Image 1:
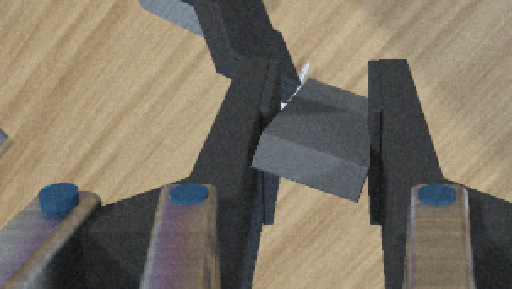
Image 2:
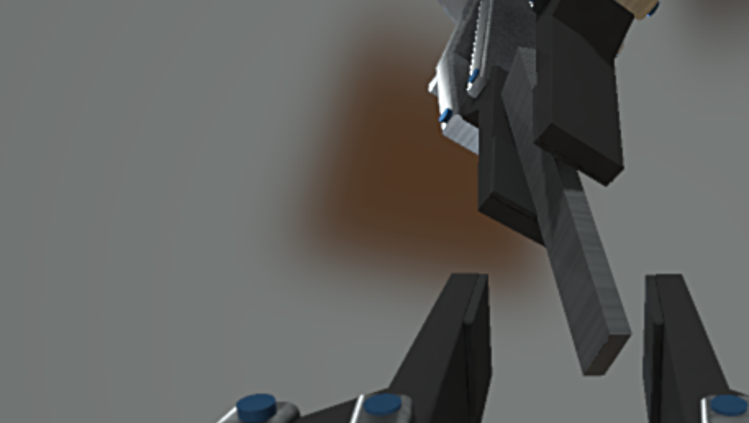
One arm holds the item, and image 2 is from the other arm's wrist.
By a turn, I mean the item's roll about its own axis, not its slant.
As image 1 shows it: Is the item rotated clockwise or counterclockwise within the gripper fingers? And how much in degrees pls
Clockwise, 18°
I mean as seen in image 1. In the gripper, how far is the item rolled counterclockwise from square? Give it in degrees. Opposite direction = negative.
-18
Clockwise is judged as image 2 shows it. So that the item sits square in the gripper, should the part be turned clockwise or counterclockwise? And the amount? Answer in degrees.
Clockwise, 18°
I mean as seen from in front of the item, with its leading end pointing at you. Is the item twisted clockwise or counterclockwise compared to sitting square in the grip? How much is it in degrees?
Counterclockwise, 18°
